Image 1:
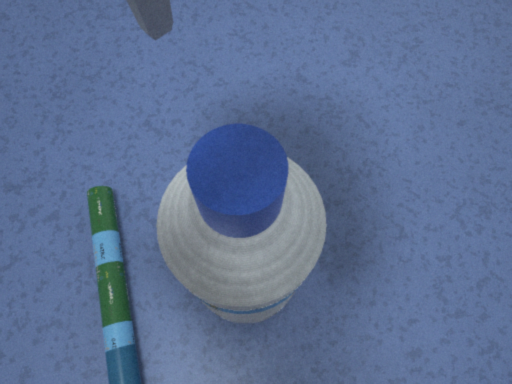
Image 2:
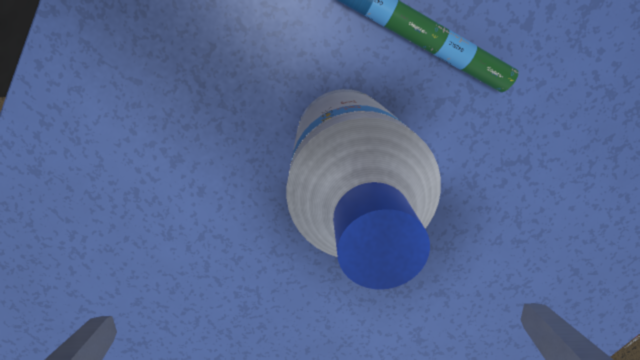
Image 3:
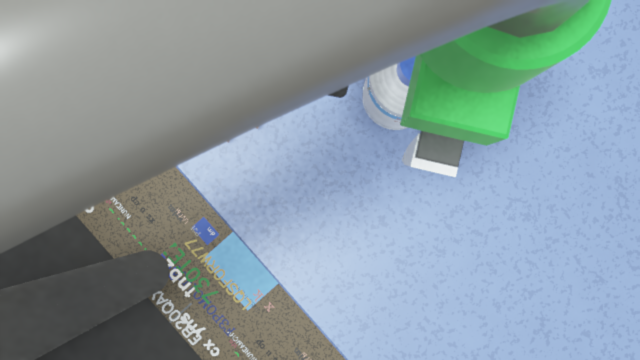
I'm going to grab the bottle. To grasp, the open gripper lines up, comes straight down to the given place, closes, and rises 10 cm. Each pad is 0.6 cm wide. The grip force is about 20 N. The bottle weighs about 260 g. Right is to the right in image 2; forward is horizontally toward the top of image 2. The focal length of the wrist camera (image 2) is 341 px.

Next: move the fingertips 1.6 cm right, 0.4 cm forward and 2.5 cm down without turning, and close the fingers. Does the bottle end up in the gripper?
Yes.

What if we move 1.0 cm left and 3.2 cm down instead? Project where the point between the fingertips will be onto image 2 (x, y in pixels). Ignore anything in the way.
[286, 247]
